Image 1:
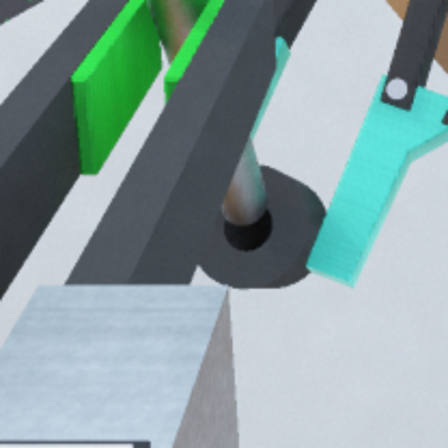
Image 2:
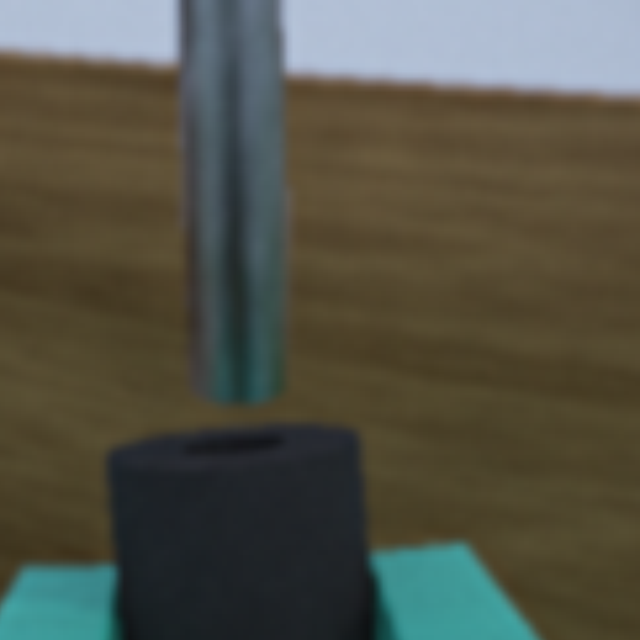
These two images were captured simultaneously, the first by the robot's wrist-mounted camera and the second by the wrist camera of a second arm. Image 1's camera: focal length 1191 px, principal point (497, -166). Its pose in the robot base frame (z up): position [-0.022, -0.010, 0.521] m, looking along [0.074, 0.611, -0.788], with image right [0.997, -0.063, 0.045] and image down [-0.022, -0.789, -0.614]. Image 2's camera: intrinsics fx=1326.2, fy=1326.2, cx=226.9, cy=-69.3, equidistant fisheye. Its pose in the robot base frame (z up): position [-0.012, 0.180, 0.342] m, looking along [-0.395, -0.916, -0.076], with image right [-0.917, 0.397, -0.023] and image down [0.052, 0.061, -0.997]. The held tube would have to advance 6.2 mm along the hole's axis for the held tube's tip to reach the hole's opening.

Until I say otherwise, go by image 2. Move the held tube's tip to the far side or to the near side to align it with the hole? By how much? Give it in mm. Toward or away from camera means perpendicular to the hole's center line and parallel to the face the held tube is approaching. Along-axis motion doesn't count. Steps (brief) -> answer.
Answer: Tip at (239, 384), hole at (232, 445)
Gap along the axis ≈ 6.2 mm
Pushed straight in, it lands at (245, 450)
Its miss has a component of 6.8 px to the near side
Scale that way ≈ 1.79 px/mm
Offset = 6.8 / 1.79 = 3.8 mm
=> Far side, 3.8 mm
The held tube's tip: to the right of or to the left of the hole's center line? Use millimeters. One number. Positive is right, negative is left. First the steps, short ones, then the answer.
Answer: Tip at (239, 384), hole at (232, 445)
Gap along the axis ≈ 6.2 mm
Pushed straight in, it lands at (245, 450)
Its miss has a component of 12.0 px right
Scale that way ≈ 11.01 px/mm
Offset = 12.0 / 11.01 = 1.1 mm
=> 1.1
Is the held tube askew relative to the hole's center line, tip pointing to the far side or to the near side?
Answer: Far side
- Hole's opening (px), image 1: (248, 225)
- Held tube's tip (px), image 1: (244, 202)
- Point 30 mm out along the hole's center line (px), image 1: (214, 217)
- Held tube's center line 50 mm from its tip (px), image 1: (207, 85)
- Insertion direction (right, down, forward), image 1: [0.00, 0.35, 0.94]
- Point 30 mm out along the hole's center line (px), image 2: (205, 126)
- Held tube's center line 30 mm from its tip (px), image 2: (231, 56)
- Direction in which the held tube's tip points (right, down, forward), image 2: [0.02, 1.00, 0.08]
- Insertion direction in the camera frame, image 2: [0.08, 0.97, -0.22]
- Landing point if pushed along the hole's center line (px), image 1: (250, 204)
